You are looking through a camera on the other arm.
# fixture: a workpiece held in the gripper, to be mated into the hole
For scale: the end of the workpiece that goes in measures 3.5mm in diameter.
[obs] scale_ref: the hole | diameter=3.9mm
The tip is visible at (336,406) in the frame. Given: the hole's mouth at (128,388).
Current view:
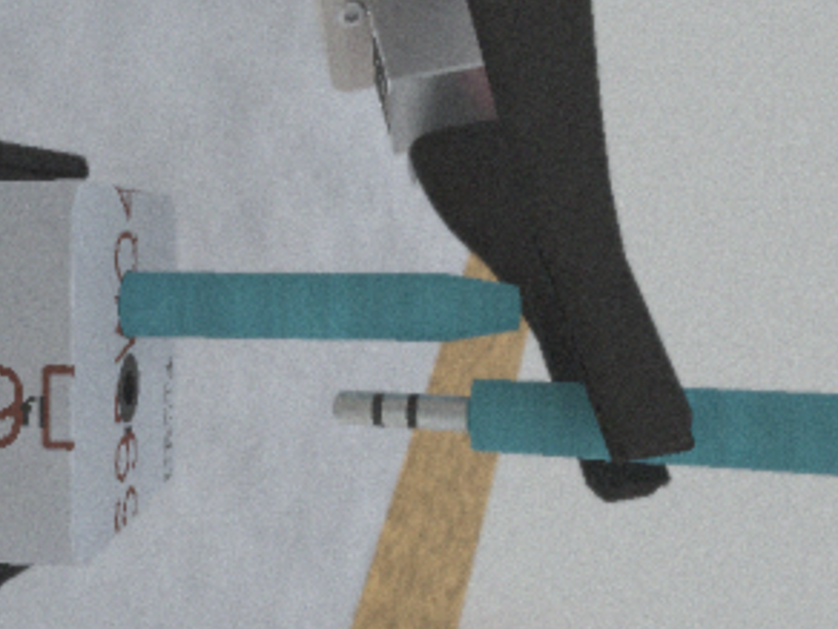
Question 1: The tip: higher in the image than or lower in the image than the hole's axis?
Lower
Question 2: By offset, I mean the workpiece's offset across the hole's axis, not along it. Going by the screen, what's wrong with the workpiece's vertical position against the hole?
It's low
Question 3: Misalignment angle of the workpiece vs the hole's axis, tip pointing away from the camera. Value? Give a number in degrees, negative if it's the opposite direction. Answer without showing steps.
12
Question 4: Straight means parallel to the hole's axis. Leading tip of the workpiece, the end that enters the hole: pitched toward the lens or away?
Away
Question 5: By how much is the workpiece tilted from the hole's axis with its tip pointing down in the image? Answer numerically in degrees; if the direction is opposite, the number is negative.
-2
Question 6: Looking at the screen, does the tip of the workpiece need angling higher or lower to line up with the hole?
Lower
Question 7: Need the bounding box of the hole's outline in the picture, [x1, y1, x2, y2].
[123, 370, 134, 406]
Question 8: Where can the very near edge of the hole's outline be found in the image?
(123,387)
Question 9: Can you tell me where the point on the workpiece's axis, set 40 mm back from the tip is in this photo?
(774,431)
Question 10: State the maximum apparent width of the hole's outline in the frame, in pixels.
36 px
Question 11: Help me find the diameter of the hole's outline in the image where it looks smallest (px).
11 px
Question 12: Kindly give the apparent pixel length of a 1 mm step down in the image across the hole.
9.4
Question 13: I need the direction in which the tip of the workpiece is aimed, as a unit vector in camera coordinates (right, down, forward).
[-0.94, 0.01, 0.33]
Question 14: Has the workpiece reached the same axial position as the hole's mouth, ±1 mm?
No
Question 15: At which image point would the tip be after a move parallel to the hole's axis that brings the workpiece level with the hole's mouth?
(126,401)
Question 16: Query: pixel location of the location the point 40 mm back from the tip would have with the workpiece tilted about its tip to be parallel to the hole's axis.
(748,417)
